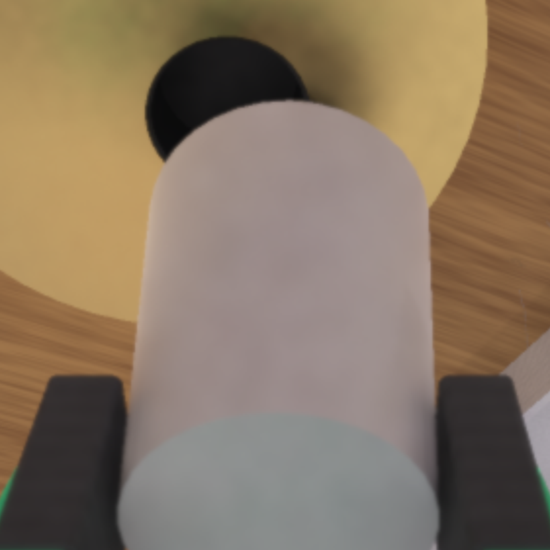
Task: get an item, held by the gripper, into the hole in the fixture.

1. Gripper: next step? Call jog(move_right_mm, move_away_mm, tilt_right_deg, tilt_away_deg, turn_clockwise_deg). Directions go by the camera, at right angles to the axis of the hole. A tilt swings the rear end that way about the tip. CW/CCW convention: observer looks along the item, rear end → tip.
jog(-11.2, -7.5, 5, -4, 0)

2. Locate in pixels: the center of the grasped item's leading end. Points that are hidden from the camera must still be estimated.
(291, 157)

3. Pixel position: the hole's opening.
(228, 117)

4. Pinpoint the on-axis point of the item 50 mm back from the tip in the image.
(285, 330)

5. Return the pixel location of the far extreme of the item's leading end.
(295, 210)

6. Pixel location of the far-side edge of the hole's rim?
(235, 186)

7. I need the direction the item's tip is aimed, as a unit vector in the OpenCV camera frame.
[0.00, -0.54, 0.84]

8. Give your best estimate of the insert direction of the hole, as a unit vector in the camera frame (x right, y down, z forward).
[-0.08, -0.47, 0.88]

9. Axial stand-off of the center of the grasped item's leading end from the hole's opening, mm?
4.3 mm

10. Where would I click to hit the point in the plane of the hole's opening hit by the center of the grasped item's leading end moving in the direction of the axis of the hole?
(290, 148)

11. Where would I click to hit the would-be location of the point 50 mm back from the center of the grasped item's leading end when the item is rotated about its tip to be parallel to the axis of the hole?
(315, 306)
